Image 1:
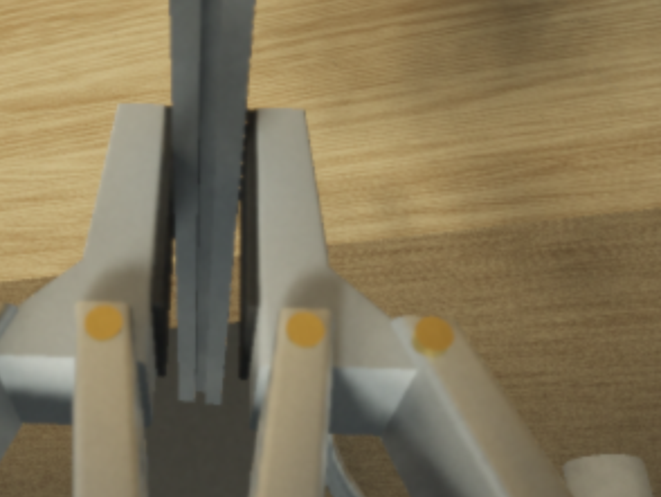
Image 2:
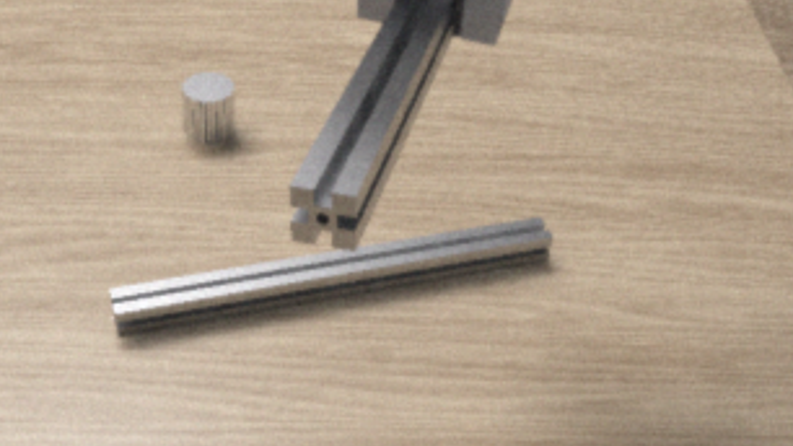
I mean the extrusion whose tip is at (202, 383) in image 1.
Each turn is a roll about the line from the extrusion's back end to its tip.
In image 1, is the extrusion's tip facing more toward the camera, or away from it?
away
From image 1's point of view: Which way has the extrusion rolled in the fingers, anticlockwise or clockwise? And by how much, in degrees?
4° clockwise
